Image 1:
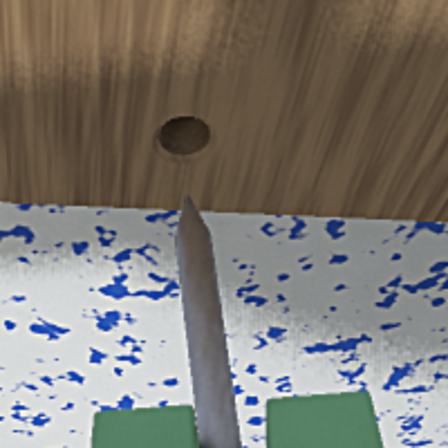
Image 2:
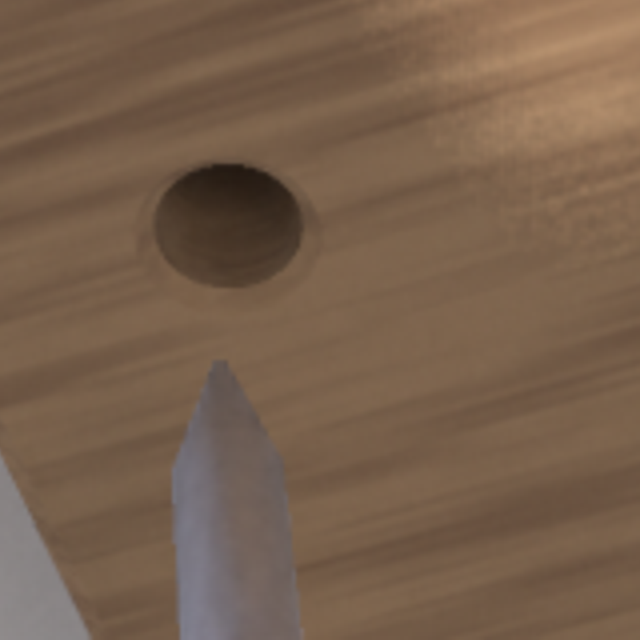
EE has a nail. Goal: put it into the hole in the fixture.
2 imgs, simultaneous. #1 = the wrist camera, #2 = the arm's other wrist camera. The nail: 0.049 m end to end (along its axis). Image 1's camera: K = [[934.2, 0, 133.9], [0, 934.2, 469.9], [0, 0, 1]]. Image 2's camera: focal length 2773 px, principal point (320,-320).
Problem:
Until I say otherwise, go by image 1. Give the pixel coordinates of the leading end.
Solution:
(187,197)

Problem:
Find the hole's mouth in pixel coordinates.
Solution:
(184,141)

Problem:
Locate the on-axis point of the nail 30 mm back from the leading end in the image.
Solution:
(216,414)

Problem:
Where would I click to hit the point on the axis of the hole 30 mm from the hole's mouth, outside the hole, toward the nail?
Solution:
(196,351)

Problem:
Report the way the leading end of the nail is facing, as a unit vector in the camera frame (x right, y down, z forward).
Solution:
[-0.07, -0.88, 0.47]

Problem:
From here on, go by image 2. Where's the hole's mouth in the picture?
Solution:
(227,237)

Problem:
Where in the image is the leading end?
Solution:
(219,365)

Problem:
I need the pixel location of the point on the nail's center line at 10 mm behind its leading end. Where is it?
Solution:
(233,544)

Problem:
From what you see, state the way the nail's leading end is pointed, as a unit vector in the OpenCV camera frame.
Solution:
[-0.08, -0.42, 0.90]

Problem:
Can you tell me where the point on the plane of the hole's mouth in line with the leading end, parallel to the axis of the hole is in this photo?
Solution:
(225,237)

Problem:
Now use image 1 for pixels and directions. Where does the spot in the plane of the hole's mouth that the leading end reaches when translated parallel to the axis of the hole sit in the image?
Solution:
(184,141)

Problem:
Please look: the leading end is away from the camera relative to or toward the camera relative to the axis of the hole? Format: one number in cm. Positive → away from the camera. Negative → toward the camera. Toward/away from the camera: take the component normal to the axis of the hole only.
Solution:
0.0

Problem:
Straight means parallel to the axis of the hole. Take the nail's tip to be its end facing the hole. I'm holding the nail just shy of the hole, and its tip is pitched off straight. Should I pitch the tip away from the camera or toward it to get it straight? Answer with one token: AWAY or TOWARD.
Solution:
TOWARD

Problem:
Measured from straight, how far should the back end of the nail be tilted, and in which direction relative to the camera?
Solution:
3°, away from the camera

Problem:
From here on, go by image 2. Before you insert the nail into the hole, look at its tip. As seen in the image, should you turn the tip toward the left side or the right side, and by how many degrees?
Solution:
The right side, 4 degrees

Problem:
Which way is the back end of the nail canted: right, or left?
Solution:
It's canted right.

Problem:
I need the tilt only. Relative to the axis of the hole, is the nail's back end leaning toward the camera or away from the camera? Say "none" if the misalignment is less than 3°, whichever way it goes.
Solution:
none
